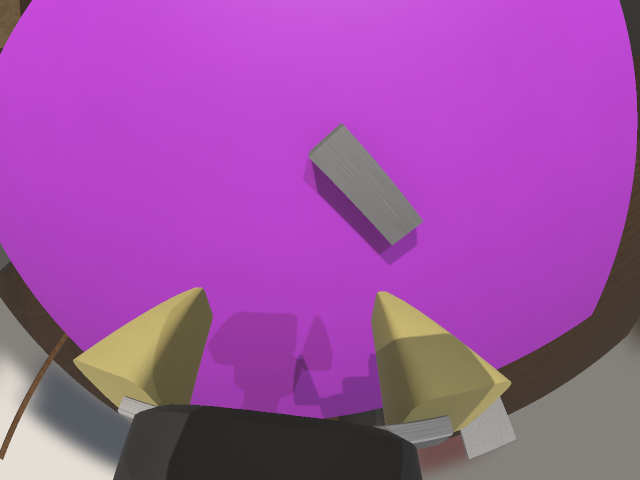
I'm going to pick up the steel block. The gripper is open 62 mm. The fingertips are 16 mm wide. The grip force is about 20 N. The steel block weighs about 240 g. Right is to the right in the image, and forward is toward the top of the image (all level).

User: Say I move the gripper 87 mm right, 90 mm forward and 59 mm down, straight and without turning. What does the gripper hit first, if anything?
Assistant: Nothing
